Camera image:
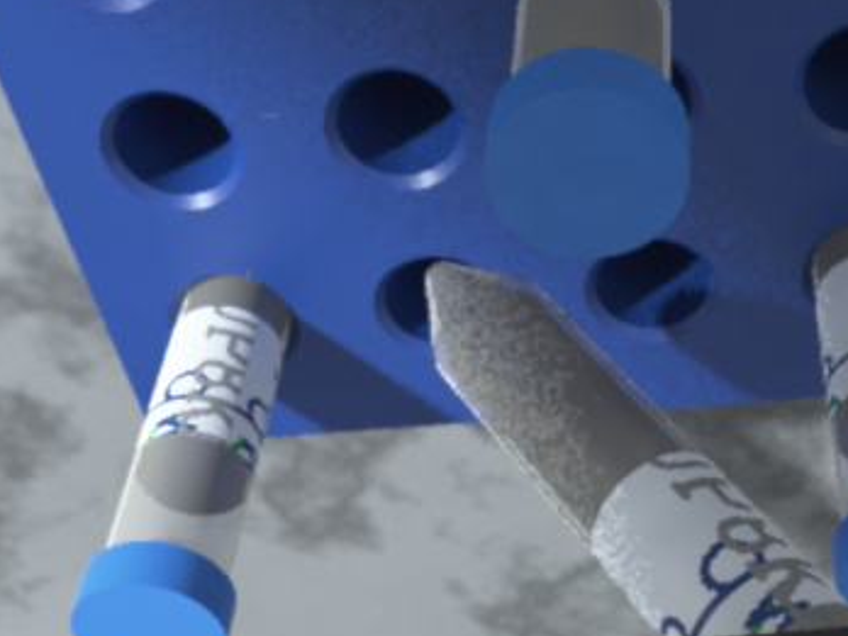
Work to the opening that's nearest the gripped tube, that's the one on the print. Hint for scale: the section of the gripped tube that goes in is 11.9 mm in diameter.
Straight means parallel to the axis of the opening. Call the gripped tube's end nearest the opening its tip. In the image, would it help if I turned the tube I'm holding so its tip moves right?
Yes
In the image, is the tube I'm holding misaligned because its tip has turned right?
No
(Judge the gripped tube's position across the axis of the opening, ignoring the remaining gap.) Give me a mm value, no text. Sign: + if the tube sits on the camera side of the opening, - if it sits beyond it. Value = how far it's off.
-4.7
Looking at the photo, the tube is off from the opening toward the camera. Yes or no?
No
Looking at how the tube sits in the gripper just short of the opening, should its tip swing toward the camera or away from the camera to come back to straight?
Its tip should swing 12° toward the camera.
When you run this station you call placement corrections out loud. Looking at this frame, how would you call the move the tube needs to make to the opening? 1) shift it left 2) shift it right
1
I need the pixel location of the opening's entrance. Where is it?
(396, 130)
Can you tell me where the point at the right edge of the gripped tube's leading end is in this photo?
(454, 274)
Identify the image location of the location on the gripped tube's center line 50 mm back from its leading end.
(738, 604)
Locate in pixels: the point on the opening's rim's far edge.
(388, 180)
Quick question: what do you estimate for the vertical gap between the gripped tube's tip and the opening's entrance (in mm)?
15.4 mm
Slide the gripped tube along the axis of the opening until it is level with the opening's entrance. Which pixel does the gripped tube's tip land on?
(454, 180)
